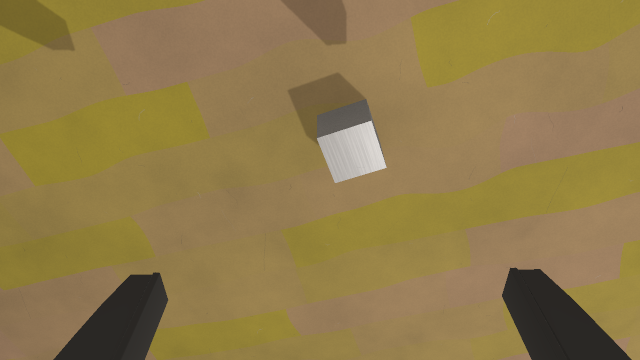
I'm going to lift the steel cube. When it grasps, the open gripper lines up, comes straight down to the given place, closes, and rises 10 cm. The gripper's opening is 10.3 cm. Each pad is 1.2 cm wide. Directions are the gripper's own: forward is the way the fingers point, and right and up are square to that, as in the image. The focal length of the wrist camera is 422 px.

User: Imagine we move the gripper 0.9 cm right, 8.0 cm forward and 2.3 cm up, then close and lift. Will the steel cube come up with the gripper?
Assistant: No

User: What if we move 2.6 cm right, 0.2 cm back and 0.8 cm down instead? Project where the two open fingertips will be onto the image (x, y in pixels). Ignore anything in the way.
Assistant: (251, 306) and (587, 302)

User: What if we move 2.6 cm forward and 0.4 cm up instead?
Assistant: (185, 221) and (479, 217)
